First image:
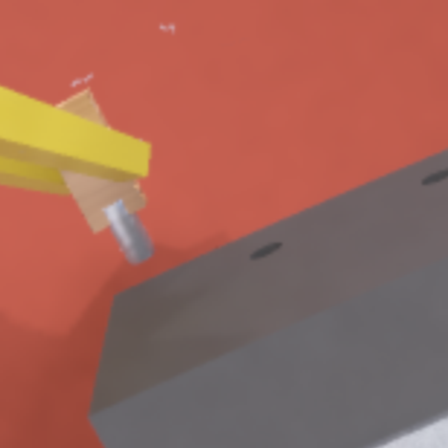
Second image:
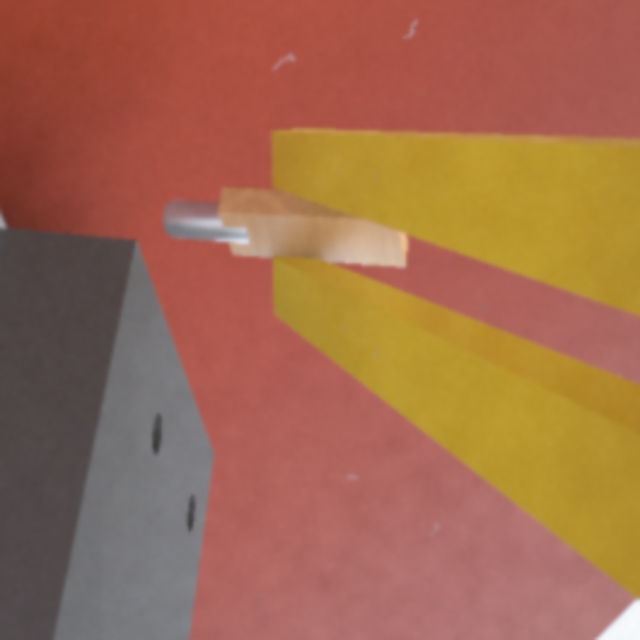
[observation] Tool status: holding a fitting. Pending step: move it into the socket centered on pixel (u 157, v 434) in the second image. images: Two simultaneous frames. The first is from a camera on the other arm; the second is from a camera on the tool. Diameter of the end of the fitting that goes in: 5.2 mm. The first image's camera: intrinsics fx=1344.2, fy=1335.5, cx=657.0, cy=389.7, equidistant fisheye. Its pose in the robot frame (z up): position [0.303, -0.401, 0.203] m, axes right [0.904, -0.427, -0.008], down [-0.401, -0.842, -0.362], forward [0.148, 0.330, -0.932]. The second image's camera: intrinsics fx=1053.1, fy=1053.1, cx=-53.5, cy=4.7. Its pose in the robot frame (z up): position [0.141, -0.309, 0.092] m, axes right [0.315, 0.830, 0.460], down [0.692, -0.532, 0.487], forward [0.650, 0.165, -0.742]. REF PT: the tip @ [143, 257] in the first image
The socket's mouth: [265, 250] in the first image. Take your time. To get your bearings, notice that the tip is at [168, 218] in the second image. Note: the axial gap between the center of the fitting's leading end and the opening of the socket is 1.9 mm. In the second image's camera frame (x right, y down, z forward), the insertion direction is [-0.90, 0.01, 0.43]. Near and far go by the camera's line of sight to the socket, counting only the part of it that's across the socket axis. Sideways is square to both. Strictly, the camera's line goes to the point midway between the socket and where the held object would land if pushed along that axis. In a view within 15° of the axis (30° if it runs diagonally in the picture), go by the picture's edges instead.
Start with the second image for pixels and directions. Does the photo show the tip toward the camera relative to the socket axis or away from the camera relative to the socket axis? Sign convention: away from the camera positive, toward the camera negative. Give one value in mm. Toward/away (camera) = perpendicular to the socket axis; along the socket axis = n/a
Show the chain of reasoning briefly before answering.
The second image: tip at [168, 218], socket at [157, 434]
The first image: tip at [143, 257], socket at [265, 250]
Let g be the gap along the axis, d the offset away from the second image's camera, and s the offset downward in the second image
s ≈ -28.7 mm
In the second image it looks -0.9 mm out along the axis: 0.97 g + 0.23 d + 0.02 s = -0.9
In the first image it looks -19.5 mm across the axis (right is positive): 0.93 d + 0.38 s = -19.5
Solving: g = 1.9 mm, d = -9.2 mm
Answer: -9.2
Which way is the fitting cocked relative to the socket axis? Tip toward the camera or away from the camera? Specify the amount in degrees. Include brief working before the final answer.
Tip at [168, 218]
20 mm back along its center line: [320, 226]
If it were straight, that would be at [321, 230]
The difference has a component of 1.3 px toward the camera
At about 1.18 px/mm, that's 1.3 / 1.18 = 1.1 mm
Its tail end leans asin(1.1 / 20) = 3° that way, so its tip points away from the camera
Answer: 3° away
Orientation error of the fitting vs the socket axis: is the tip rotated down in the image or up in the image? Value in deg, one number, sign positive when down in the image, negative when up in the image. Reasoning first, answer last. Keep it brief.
Tip at [168, 218]
20 mm back along its center line: [320, 226]
If it were straight, that would be at [321, 230]
The difference has a component of 2.7 px up in the image
At about 7.83 px/mm, that's 2.7 / 7.83 = 0.3 mm
Its tail end leans asin(0.3 / 20) = 1° that way, so its tip points down in the image
Answer: +1
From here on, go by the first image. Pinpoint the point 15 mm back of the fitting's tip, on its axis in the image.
[102, 181]
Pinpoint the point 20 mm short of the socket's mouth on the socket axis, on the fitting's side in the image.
[213, 134]
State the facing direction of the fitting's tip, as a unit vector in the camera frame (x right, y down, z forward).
[0.35, 0.81, 0.47]
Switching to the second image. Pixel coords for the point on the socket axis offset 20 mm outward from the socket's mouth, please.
[308, 459]
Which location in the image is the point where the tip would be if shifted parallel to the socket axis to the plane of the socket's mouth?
[154, 217]
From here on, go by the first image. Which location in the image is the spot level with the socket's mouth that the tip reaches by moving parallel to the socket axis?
[148, 267]
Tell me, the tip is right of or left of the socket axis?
left
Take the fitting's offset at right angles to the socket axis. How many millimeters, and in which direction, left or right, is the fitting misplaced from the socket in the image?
18.4 mm, left
